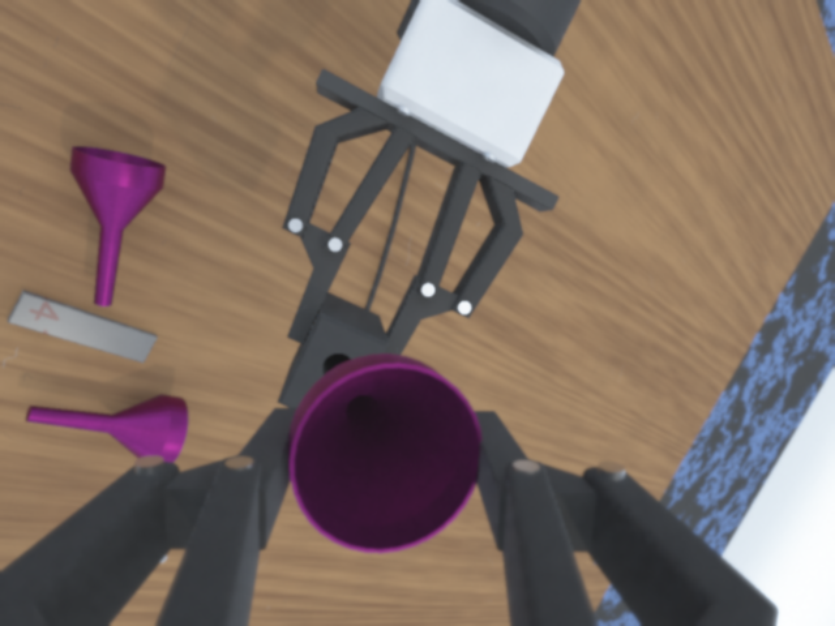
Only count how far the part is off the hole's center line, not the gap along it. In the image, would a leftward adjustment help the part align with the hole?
Yes
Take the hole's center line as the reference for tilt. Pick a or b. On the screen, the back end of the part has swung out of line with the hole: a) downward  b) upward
b
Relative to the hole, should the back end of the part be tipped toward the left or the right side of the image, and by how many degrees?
Toward the left side, 8 degrees
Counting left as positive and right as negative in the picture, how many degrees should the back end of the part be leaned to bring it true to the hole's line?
8°
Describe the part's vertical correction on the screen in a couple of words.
Move it down
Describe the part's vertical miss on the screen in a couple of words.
Too far up
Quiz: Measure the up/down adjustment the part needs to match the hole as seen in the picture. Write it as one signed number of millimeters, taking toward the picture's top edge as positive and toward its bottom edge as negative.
-3.2 mm
